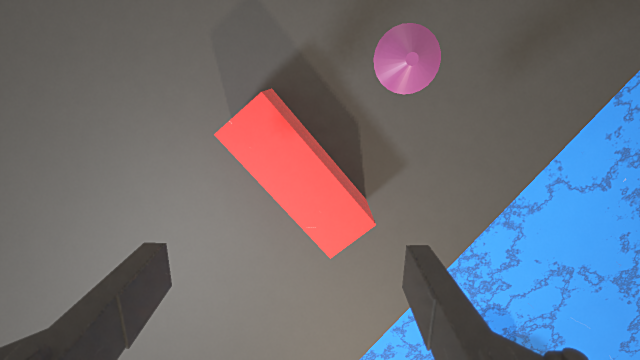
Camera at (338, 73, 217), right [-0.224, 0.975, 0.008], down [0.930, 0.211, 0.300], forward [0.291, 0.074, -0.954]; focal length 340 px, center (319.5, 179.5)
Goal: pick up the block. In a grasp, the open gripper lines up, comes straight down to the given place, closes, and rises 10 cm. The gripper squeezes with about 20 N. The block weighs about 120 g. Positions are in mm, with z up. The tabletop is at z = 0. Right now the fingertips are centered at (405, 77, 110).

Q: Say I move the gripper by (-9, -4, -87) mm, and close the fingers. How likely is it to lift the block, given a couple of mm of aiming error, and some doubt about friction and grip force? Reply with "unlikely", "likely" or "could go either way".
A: likely

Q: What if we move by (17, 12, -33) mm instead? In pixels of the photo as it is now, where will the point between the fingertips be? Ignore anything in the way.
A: (312, 262)

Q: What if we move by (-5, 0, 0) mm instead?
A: (290, 252)
